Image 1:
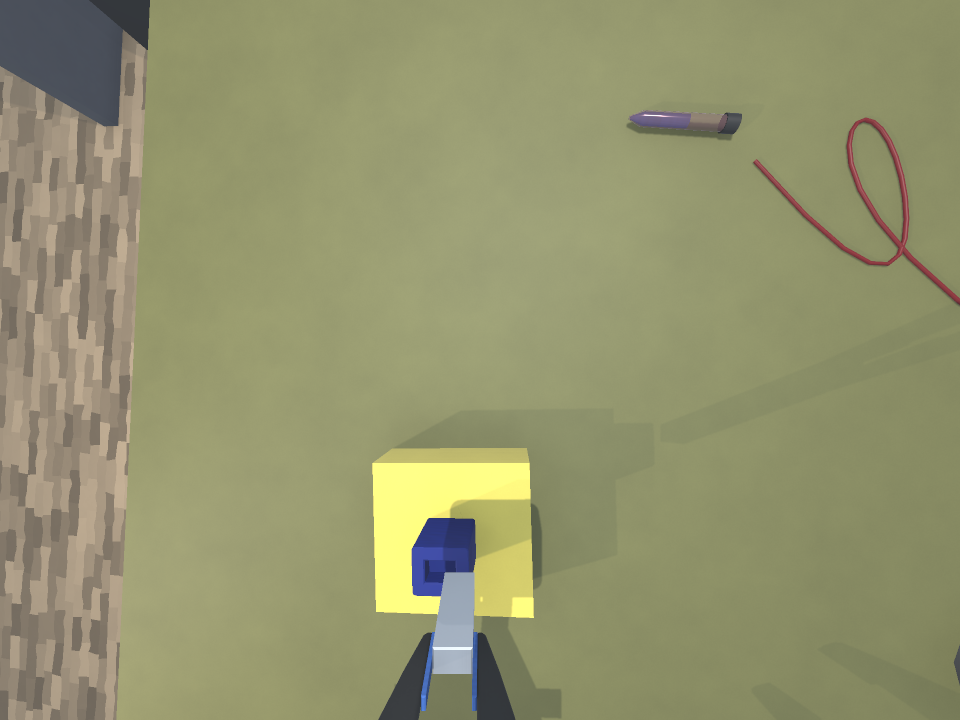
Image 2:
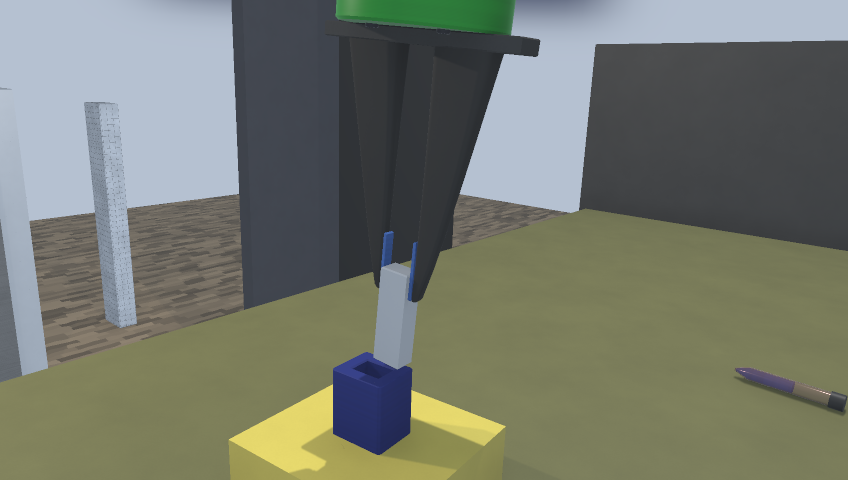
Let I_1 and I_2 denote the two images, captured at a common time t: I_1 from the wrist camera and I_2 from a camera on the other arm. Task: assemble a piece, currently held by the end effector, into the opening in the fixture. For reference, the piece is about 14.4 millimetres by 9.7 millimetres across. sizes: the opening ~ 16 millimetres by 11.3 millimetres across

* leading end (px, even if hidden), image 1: (459, 581)
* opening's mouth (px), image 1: (440, 572)
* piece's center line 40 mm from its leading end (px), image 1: (453, 650)
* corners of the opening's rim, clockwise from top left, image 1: (424, 561), (455, 561), (455, 584), (424, 583)
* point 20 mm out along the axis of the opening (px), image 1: (431, 599)
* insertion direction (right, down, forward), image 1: [0.09, 0.01, 1.00]
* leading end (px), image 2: (392, 360)
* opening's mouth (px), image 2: (372, 368)
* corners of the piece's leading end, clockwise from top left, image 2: (375, 358), (387, 352), (409, 363), (397, 369)
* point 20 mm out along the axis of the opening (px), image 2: (373, 328)
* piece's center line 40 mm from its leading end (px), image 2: (400, 279)
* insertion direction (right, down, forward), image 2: [-0.03, 0.97, 0.25]
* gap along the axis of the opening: 7.1 mm
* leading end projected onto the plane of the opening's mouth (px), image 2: (391, 375)
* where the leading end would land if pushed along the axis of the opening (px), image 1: (461, 572)
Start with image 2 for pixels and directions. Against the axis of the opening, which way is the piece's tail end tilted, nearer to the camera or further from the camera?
nearer
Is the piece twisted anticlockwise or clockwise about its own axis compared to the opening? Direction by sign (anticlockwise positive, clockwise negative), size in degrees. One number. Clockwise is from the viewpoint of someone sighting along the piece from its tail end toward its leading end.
-1.5
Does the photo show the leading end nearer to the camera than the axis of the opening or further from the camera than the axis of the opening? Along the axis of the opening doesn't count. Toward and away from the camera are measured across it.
nearer
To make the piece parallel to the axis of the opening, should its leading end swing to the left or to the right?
right
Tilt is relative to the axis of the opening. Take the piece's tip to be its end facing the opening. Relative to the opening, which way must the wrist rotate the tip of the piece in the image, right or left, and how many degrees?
Right, 3.6 degrees
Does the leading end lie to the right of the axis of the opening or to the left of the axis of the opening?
right
